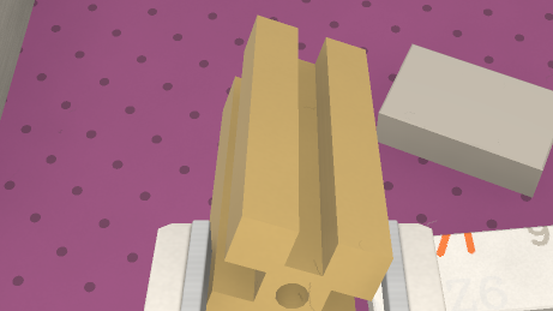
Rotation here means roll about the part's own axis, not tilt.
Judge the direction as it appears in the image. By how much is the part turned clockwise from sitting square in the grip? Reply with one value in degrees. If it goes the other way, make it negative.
19

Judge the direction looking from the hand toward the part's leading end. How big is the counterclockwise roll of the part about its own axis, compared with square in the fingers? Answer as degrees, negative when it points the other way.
-19

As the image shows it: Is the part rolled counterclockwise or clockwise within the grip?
Clockwise

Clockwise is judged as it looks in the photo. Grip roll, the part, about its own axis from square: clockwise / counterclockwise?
Clockwise
